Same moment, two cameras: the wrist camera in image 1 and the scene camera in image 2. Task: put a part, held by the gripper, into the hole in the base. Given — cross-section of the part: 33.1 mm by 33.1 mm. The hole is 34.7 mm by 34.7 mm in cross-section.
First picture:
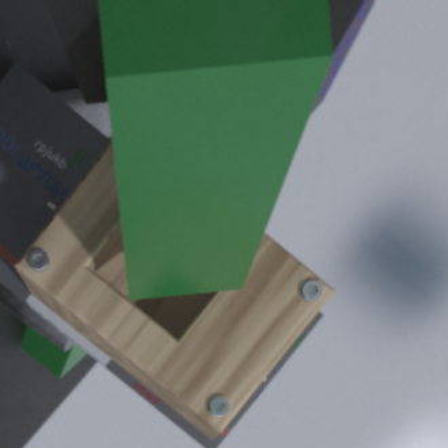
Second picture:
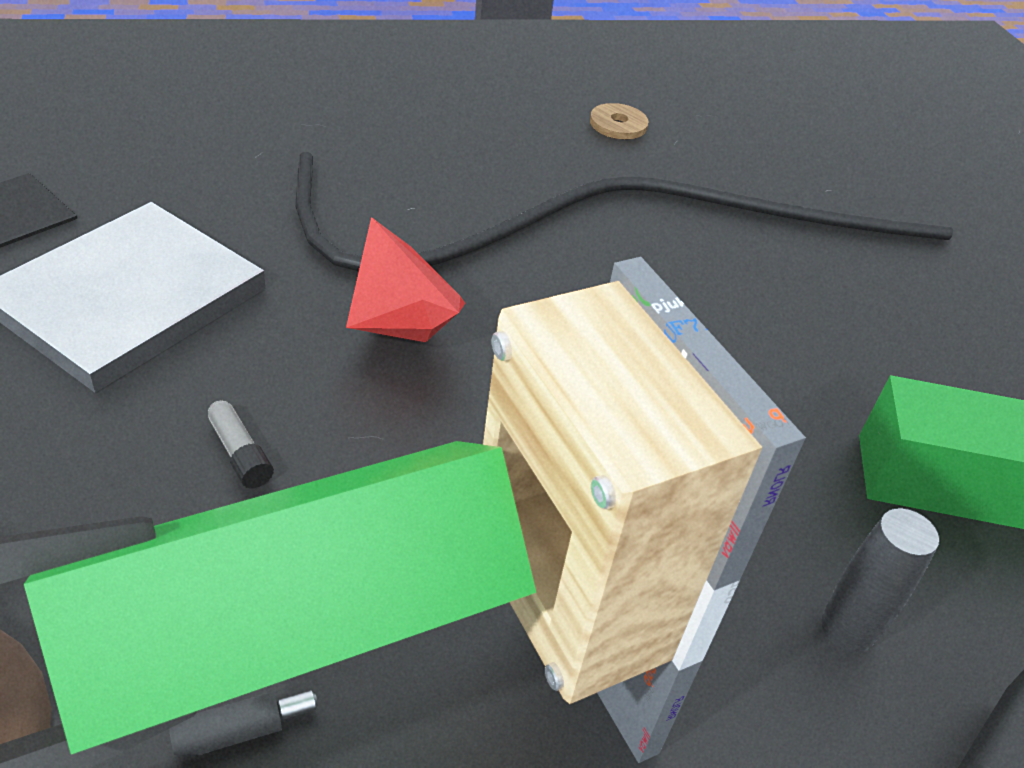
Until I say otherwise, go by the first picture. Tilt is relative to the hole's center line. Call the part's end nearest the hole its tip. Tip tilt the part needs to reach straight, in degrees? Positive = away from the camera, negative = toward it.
+2.8°
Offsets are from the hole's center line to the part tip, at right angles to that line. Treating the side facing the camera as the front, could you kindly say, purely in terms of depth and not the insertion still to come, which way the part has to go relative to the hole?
Toward the front
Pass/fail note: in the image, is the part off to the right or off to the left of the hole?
Off to the right
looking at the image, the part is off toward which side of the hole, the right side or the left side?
the right side
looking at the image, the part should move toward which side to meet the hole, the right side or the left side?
the left side
